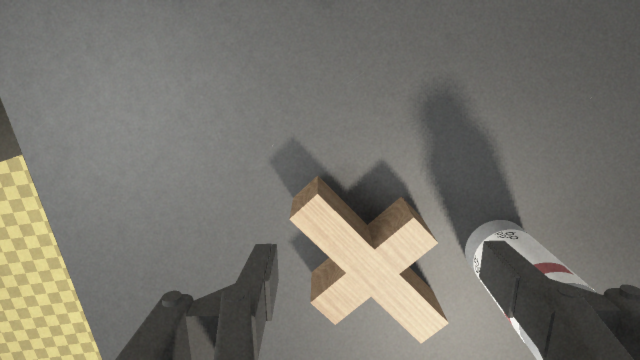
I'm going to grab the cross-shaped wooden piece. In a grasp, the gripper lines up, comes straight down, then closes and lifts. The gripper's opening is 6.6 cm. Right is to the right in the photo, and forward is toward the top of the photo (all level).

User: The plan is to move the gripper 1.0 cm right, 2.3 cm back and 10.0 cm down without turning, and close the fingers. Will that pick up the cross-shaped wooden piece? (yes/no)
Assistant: no
